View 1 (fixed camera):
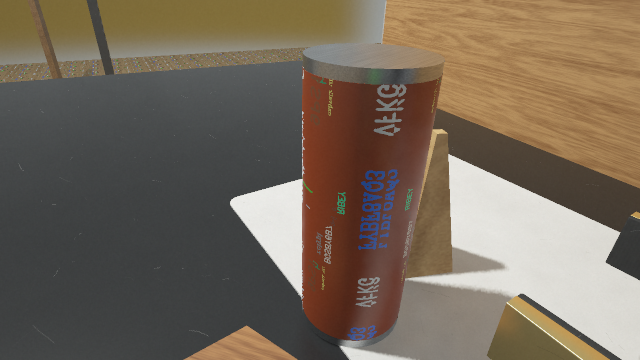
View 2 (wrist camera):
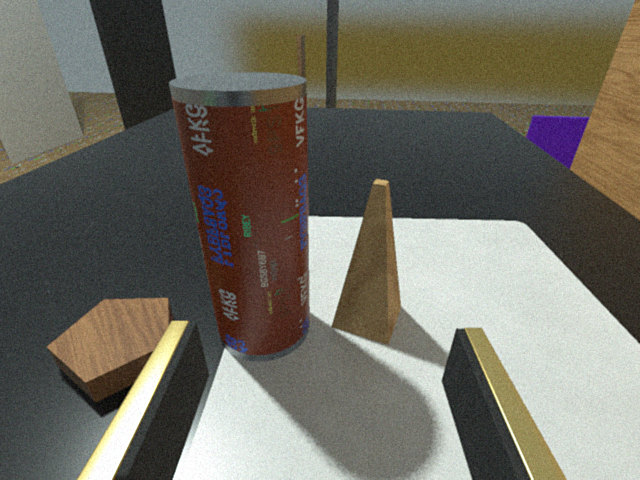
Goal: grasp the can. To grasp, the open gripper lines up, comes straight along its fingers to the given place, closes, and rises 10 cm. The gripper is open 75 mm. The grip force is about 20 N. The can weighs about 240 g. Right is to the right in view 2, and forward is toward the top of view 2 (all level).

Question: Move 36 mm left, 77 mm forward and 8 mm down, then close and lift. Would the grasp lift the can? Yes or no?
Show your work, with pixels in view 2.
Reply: Open fingertips: (177, 241) and (325, 243)
Their height above the table: 59 mm
Way in: clear.
The fingers overlap it by 25 mm from their tips.
Width at the pads: 52 mm
Once gripped, the pads press on it about 5° from head-on.
Weight: about 240 g
Center of mass: (255, 227)
The pads can hold that.
Answer: Yes

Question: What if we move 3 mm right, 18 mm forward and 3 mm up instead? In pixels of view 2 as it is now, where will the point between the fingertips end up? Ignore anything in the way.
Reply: (334, 305)

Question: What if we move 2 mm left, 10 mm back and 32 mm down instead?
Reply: (317, 442)

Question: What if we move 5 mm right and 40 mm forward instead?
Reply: (336, 274)

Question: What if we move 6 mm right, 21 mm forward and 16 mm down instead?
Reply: (338, 338)

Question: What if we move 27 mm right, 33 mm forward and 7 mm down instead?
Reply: (391, 298)

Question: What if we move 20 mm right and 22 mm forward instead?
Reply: (378, 303)
